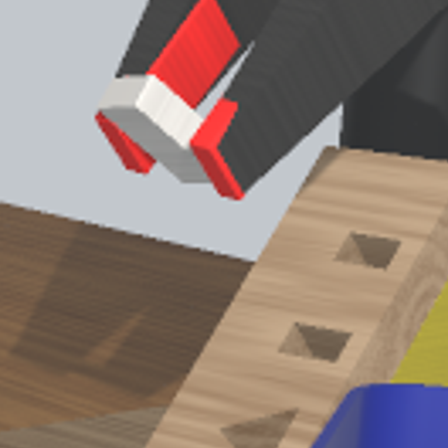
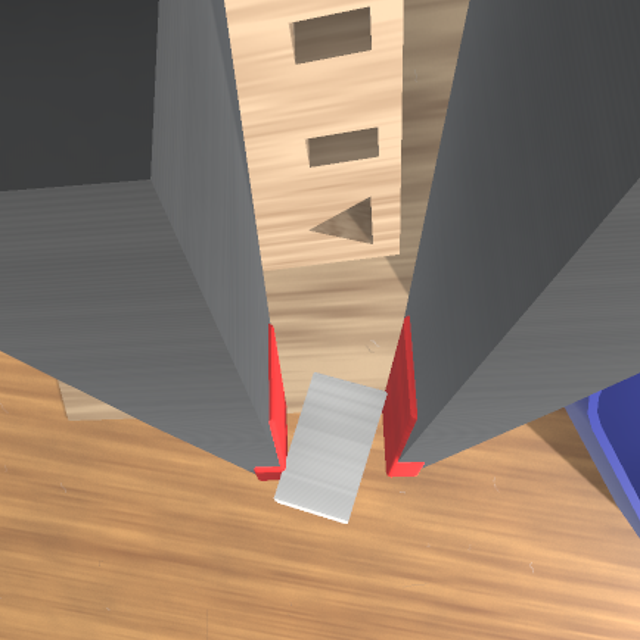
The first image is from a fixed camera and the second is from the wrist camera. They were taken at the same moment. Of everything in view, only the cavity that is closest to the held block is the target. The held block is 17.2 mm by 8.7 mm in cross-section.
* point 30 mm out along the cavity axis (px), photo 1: (273,268)

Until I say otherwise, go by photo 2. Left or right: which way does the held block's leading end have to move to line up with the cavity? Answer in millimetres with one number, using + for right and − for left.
1

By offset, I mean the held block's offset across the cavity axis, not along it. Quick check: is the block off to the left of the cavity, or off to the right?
It's off to the left.
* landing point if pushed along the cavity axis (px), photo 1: (311,344)
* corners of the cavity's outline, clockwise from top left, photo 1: (294,322), (352,333), (335,363), (276,352)

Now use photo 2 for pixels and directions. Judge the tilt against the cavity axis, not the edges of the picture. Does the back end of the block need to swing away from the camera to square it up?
No

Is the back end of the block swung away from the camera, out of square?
Yes
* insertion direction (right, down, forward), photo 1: [0.39, 0.50, 0.78]

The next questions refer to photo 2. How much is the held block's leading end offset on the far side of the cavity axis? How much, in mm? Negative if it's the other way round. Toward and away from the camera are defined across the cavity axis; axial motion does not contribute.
1

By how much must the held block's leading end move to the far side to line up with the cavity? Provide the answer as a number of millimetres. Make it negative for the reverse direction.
-1
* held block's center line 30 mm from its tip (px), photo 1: (126,93)
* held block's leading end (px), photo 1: (212,168)
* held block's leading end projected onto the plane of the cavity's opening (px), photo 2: (339,150)
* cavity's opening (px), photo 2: (342,148)
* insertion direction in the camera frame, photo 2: [0.00, -0.96, 0.28]
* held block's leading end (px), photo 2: (350,386)
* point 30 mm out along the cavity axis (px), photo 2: (347,245)
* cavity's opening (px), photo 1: (314,342)
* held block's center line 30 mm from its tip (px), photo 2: (312,509)
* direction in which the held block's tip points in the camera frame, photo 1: [0.68, 0.46, 0.57]

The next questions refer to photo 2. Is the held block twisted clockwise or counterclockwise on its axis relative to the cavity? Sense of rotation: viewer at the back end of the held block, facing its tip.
clockwise
